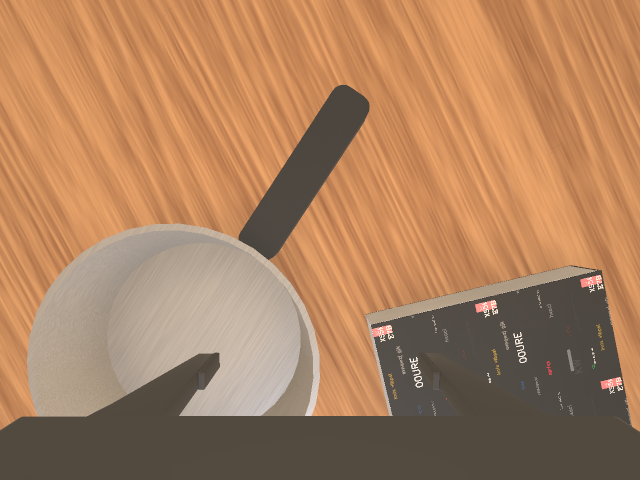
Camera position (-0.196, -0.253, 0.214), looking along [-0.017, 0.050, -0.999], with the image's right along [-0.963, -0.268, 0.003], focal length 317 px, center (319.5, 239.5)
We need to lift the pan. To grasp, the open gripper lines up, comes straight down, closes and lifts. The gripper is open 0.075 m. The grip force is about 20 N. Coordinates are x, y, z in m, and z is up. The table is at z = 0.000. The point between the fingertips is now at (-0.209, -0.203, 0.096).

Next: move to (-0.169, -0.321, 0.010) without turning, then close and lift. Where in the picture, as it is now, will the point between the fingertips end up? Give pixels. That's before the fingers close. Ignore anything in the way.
(307, 108)

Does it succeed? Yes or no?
No
